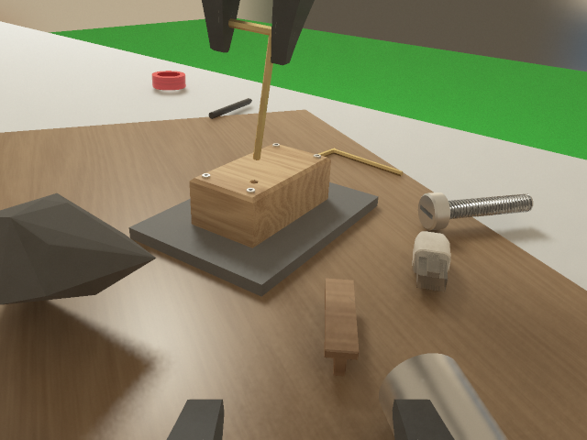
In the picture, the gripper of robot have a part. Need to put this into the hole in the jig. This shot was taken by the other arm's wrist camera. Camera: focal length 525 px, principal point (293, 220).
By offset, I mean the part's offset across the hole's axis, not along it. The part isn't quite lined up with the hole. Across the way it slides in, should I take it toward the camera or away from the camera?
toward
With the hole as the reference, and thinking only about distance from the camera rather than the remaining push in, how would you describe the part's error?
Further from the camera than the target
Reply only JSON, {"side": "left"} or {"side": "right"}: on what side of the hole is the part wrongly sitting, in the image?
{"side": "right"}
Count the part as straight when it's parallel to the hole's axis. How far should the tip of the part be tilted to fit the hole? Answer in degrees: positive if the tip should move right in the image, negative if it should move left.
+6°
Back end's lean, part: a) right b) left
a
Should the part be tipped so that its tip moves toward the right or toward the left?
Its tip should move toward the right.
